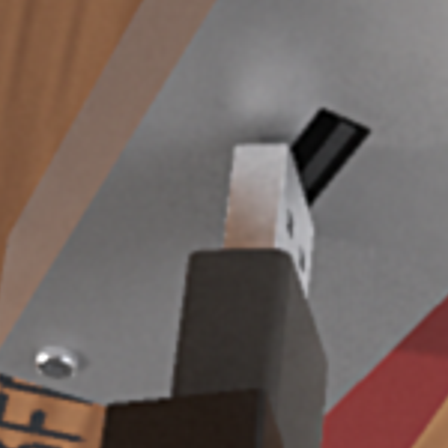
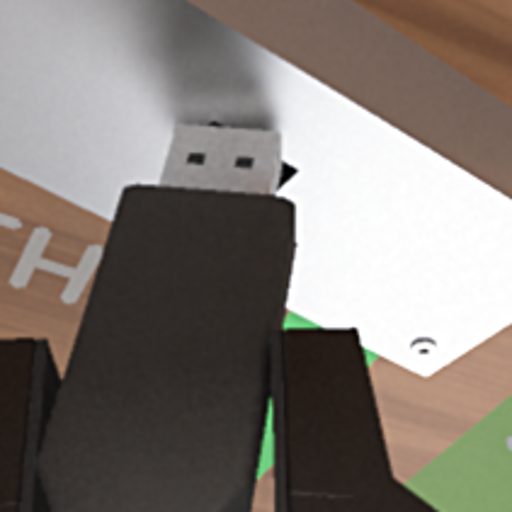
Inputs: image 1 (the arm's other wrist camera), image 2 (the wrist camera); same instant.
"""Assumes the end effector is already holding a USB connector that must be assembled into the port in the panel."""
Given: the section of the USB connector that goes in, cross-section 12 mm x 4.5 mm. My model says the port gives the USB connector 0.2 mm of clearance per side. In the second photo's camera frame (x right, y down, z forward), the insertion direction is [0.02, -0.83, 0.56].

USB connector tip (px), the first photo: [276, 187]
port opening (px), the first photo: [311, 164]
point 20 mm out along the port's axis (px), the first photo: [303, 357]
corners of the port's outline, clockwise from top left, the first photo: [321, 106], [373, 129], [302, 216], [252, 196]
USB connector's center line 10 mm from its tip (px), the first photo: [265, 287]
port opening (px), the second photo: [245, 157]
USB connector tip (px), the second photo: [229, 142]
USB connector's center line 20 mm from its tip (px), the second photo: [198, 270]
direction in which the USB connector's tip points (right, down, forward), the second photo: [0.12, -0.78, 0.61]
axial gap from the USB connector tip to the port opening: 0.8 mm
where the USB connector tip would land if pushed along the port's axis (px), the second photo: [230, 136]
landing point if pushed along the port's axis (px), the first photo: [276, 180]

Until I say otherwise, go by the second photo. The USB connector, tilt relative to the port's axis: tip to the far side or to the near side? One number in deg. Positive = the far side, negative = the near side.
3

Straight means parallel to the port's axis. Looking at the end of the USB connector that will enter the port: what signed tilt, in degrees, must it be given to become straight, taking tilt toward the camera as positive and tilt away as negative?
3°

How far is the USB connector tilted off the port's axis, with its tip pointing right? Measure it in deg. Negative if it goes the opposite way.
6

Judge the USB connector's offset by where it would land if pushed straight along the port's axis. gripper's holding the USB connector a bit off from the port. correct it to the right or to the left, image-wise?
to the right

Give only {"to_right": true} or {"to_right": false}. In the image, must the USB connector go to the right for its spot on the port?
{"to_right": true}

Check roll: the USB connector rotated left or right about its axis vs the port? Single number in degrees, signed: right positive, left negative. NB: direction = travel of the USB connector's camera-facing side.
-38

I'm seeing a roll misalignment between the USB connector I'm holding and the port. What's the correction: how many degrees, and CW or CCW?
38° CW

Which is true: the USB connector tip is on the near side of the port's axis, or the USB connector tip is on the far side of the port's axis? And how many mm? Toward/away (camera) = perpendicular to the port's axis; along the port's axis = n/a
3.1 mm to the near side

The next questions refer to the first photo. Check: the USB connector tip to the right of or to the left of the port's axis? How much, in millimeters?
2.9 mm left

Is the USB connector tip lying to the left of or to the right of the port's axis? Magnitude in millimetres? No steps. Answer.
2.9 mm left

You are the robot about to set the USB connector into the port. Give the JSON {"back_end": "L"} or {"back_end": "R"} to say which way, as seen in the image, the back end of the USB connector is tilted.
{"back_end": "L"}
